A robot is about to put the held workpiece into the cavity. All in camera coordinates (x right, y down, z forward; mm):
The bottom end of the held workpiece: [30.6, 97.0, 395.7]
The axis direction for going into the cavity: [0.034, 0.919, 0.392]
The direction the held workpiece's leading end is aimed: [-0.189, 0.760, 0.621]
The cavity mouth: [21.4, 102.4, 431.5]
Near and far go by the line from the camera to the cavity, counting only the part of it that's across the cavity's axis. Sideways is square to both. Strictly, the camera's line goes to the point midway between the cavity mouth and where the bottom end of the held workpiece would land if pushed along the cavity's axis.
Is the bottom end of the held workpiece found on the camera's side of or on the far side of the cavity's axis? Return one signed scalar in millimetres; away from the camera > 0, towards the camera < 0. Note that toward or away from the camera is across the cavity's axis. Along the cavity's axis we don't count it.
-30
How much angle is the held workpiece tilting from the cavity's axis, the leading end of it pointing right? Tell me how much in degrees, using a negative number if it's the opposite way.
-14
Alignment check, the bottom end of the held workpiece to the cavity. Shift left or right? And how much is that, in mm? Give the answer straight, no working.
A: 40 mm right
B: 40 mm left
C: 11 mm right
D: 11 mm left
D
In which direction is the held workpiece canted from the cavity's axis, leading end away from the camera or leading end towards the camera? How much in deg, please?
away, 16°
